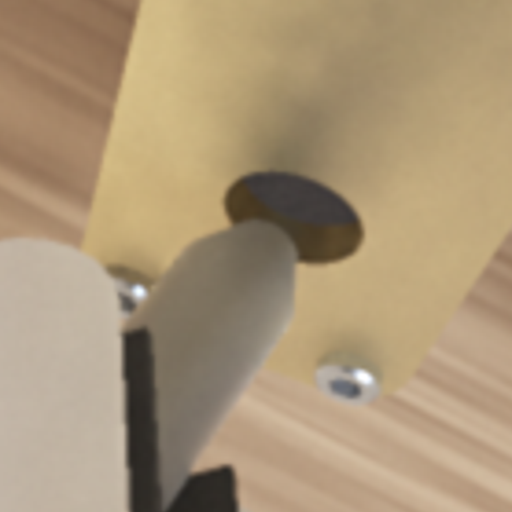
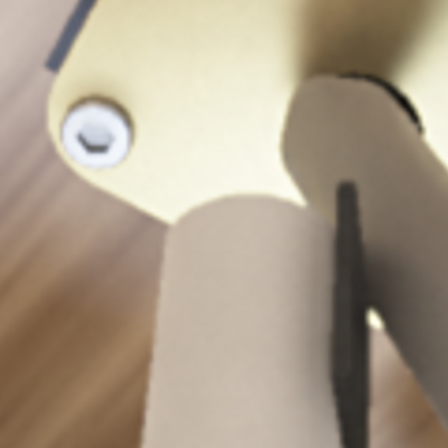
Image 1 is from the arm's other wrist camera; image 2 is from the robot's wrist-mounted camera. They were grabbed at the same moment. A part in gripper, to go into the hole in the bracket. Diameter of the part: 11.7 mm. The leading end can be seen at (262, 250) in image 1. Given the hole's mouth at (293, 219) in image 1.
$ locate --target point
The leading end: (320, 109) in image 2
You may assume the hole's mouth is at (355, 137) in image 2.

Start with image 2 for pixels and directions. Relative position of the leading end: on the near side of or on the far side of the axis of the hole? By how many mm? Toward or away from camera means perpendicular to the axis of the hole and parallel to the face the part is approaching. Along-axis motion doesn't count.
near side, 3 mm
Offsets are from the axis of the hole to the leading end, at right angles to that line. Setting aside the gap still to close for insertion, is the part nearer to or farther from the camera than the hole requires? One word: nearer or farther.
nearer
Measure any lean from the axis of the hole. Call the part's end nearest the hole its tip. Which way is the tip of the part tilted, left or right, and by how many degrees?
Left, 20.0 degrees
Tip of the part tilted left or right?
Left
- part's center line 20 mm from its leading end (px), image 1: (173, 373)
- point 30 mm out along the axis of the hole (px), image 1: (187, 501)
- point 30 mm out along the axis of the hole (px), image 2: (337, 302)
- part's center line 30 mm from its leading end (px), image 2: (429, 261)
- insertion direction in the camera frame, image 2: [-0.02, -0.50, 0.86]
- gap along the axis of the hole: 1 mm
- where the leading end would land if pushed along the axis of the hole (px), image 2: (321, 103)
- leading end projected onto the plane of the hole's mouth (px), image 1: (267, 240)
